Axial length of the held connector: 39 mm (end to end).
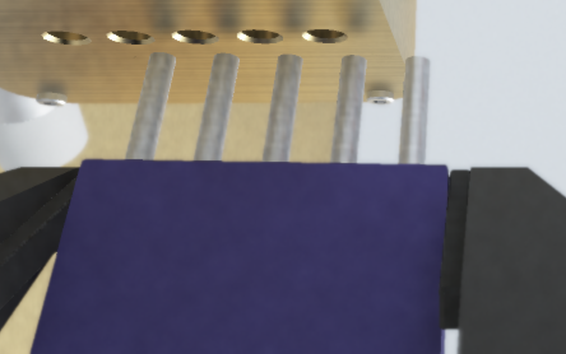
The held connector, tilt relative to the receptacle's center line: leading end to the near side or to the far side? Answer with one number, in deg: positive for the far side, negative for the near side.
8

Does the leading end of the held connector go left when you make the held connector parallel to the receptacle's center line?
yes

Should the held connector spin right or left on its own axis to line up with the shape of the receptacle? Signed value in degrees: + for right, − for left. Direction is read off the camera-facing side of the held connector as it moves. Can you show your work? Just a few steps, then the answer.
Across its leading end, its midline runs from [151, 57] to [429, 61]
Matched to the receptacle, that would run from [152, 58] to [429, 60]
So it's rolled about 1° right
Final answer: -1
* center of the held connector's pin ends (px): [290, 59]
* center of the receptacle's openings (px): [195, 37]
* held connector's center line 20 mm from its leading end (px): [266, 220]
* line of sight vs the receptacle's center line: 73 degrees
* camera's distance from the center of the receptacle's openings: 10.9 cm
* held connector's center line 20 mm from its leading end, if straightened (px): [275, 224]
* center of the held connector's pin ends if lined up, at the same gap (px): [193, 52]
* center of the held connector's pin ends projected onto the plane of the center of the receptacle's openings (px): [291, 44]
